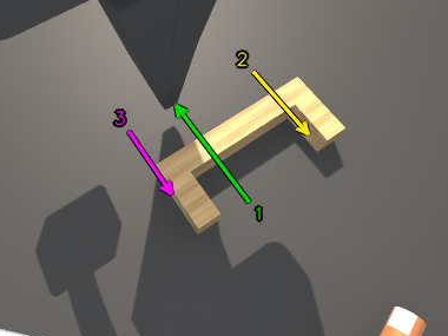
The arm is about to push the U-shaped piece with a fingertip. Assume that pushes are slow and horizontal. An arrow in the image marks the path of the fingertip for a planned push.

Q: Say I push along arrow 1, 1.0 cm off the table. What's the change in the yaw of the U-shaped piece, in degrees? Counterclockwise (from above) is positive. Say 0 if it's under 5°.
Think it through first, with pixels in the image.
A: The push goes from (248, 201) to (176, 106).
In the image, it goes mostly up.
The center of mass is at (243, 143).
The push's line passes left of the center of mass.
Pushing up, left of the center of mass, turns it clockwise.
Answer: -39
